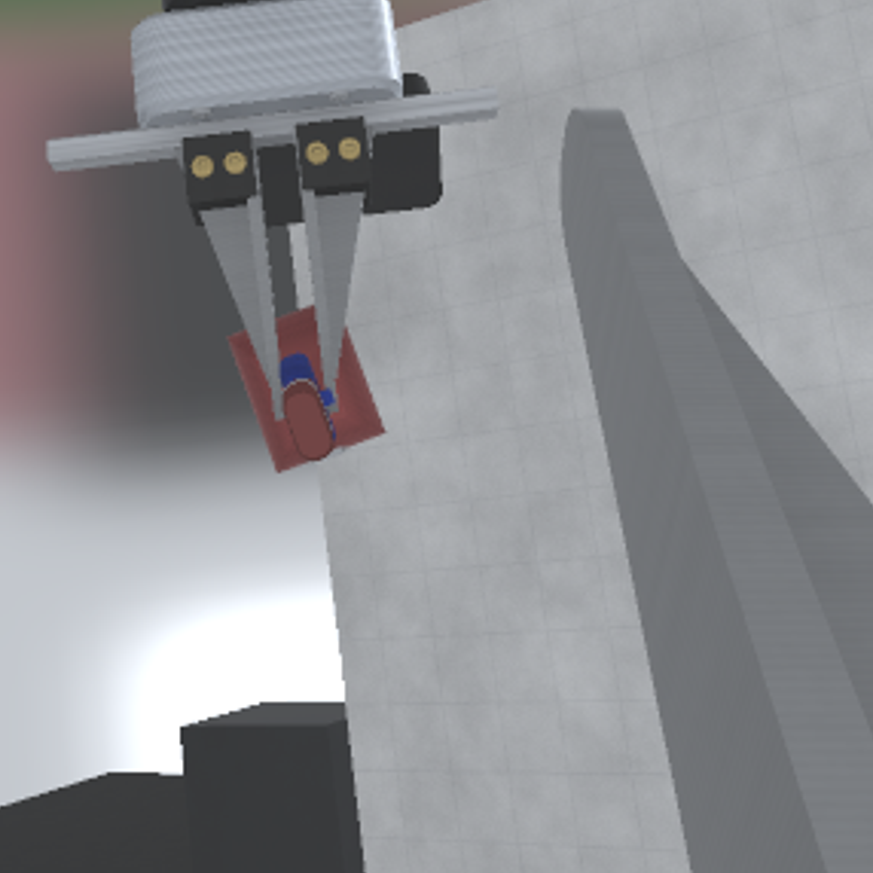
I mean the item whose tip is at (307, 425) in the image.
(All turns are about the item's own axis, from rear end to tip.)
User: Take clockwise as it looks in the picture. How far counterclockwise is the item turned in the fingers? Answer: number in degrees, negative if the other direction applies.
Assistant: 14
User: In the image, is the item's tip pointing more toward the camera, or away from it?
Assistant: toward
